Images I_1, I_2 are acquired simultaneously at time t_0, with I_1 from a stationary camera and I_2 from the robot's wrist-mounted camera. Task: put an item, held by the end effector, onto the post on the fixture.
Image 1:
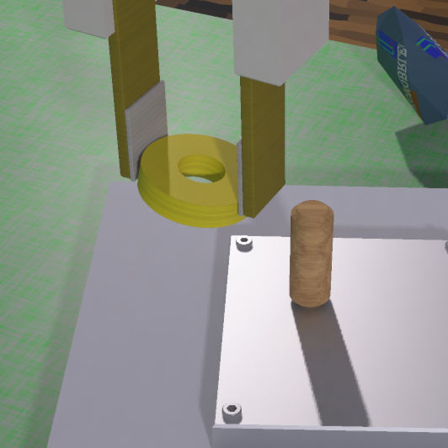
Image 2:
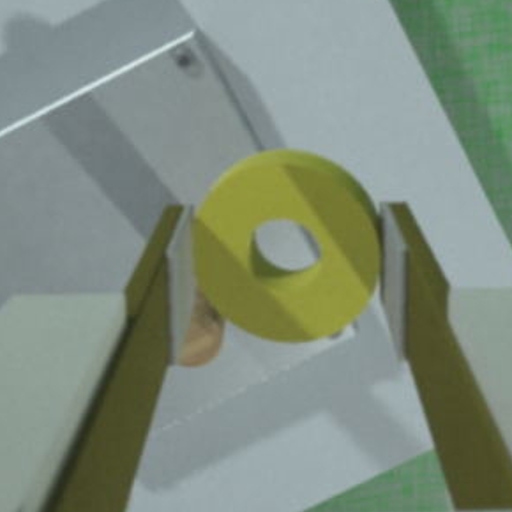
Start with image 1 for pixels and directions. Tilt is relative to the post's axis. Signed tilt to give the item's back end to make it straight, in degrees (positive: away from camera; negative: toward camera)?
+2°
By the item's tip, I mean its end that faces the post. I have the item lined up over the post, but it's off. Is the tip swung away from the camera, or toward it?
Away from the camera.
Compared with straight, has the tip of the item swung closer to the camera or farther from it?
farther
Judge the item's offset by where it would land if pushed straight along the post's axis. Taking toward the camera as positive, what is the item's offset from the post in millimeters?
17.6 mm
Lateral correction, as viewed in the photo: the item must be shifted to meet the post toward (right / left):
Right
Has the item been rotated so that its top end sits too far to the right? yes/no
yes
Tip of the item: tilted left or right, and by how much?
Left by 10°
